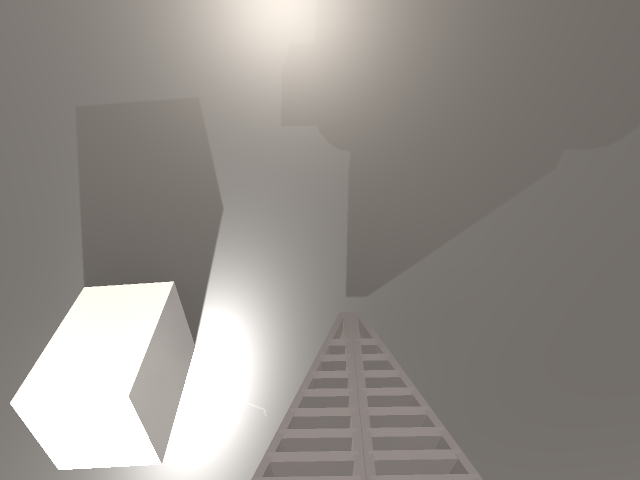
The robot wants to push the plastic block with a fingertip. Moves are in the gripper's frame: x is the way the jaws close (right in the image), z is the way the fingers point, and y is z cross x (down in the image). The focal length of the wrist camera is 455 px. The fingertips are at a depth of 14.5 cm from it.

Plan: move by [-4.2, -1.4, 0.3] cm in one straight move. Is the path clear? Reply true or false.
false
